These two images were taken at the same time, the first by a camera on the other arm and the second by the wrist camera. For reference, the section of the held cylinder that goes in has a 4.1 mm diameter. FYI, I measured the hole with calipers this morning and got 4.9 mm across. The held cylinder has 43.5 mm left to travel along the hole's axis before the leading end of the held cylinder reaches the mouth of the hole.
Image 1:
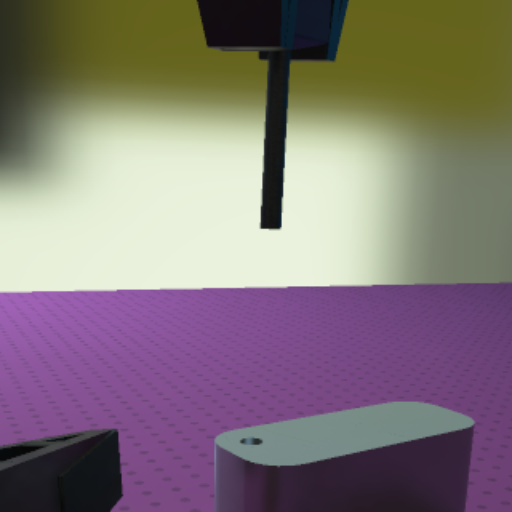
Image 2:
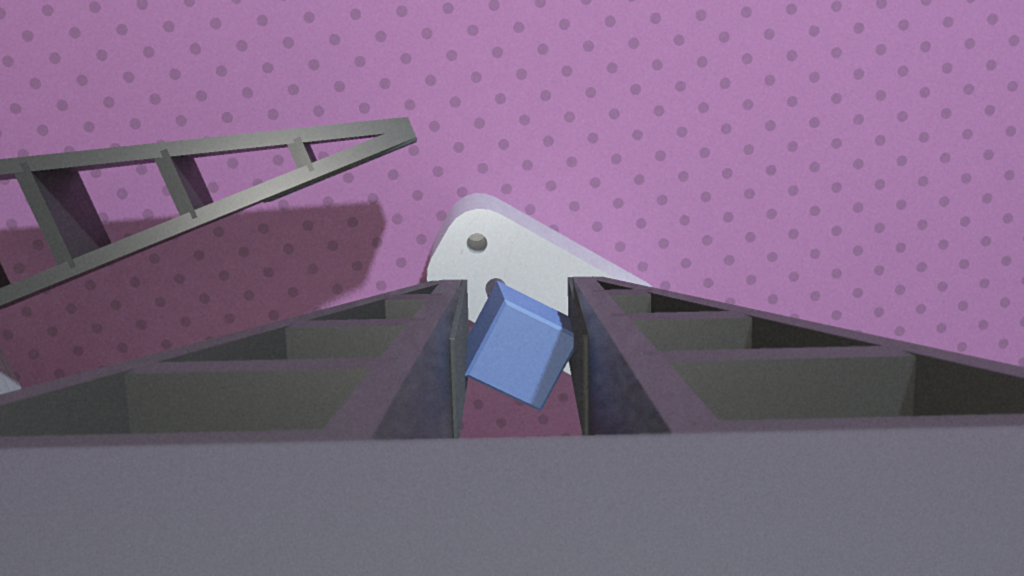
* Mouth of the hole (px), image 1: (251, 441)
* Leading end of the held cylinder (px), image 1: (270, 229)
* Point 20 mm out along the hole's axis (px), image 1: (253, 348)
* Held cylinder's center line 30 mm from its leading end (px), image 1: (278, 65)
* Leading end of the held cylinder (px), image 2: (495, 288)
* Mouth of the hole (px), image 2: (476, 243)
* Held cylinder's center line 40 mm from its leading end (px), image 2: (517, 341)
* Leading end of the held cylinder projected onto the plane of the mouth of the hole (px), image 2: (490, 249)
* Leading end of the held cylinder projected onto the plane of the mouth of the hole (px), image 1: (264, 438)
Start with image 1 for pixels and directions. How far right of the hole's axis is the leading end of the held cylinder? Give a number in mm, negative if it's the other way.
3
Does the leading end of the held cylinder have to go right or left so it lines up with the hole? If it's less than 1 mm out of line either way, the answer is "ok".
Left
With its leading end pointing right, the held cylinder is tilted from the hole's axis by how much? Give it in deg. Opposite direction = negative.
-1
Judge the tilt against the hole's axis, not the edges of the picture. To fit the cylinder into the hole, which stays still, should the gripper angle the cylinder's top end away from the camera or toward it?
Angle the top end 3 degrees toward the camera.
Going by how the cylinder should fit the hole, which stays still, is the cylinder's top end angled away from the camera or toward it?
The top end is angled 3 degrees away from the camera.
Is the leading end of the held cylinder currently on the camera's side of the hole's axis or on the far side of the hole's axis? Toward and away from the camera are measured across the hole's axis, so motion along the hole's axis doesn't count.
Far side
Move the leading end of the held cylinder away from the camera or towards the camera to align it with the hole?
Towards
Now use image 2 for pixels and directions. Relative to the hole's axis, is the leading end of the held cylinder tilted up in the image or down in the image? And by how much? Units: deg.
0°
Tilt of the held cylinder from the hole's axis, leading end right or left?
Left
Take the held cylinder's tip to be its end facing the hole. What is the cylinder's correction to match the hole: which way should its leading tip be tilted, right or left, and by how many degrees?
Right, 3 degrees
